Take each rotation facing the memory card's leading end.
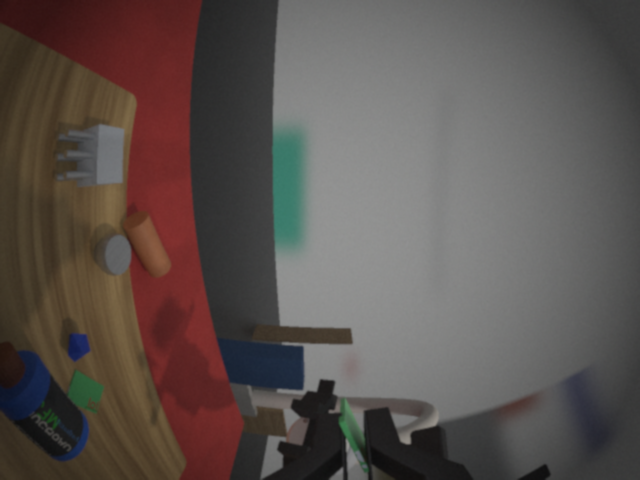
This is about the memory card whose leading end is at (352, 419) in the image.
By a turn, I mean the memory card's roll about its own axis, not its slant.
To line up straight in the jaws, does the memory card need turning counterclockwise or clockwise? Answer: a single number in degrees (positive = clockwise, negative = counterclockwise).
-18
